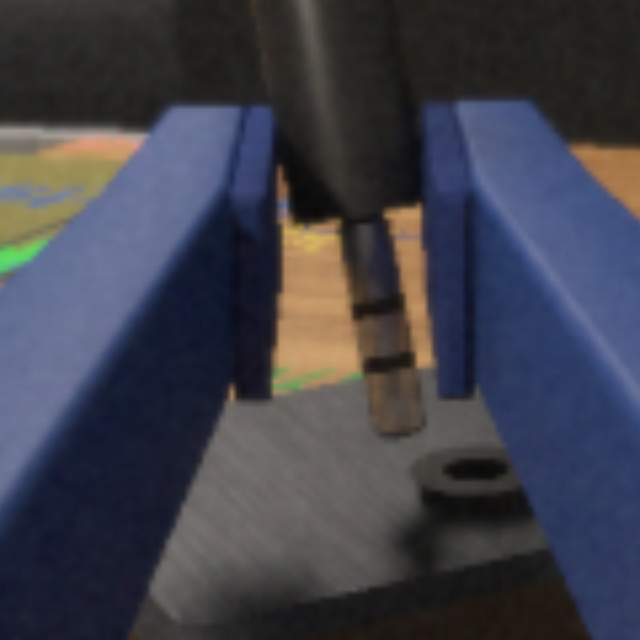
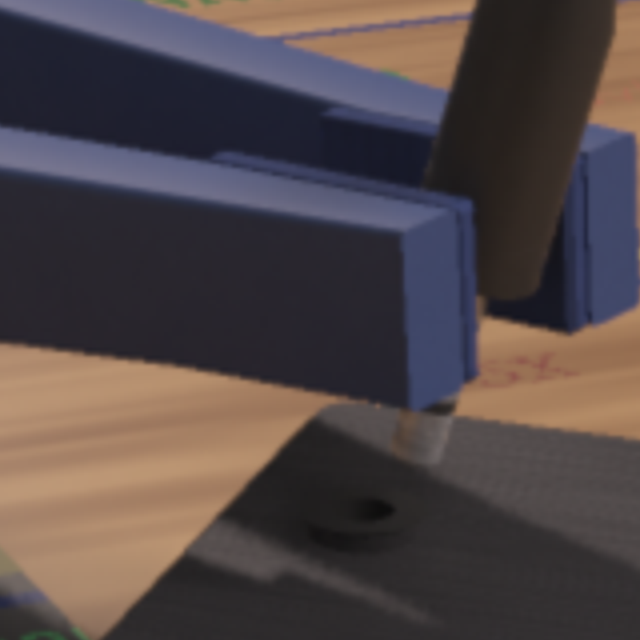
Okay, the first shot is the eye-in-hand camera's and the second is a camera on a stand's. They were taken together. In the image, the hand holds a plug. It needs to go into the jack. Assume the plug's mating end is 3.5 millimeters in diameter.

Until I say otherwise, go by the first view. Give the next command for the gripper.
Swing the plug's back end 7° right and 12° to the near side, pivoting on its tip. Move the plug 4.6 mm right. Then push it straight in.
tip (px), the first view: [401, 435]
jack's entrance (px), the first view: [476, 469]
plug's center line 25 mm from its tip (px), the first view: [331, 46]
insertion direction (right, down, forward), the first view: [0.05, 0.99, 0.11]
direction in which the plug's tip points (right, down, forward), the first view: [0.18, 0.98, -0.10]
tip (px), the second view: [412, 459]
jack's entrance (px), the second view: [363, 510]
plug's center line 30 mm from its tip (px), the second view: [539, 37]
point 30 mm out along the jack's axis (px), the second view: [373, 66]
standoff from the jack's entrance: 2.3 mm
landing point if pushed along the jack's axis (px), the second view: [411, 492]
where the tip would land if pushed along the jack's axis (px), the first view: [403, 471]
